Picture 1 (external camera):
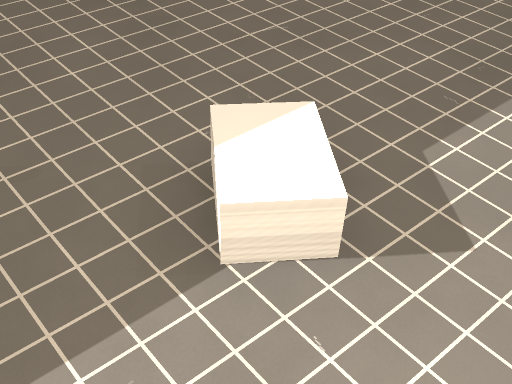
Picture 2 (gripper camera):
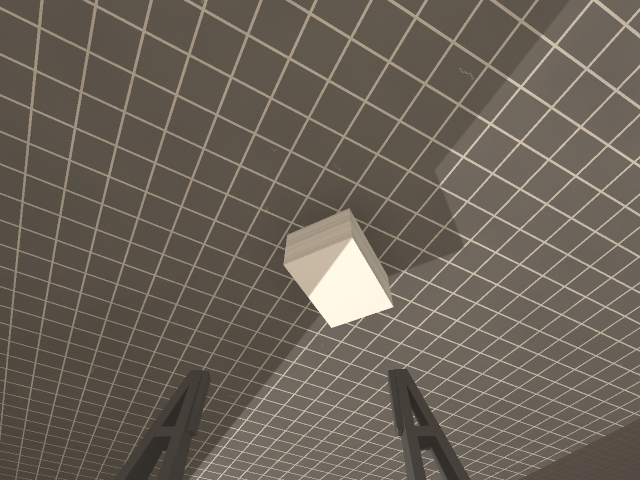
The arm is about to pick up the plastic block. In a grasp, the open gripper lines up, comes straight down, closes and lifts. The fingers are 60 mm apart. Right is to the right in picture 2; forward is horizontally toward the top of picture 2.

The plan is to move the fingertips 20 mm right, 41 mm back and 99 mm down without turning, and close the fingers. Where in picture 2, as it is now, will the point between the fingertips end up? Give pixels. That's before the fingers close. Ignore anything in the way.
(342, 270)

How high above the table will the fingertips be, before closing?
12 mm

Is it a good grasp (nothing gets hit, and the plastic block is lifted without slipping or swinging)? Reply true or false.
true

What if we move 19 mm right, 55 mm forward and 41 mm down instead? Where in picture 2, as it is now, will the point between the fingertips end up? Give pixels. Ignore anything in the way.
(356, 171)

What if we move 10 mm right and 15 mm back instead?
(328, 398)
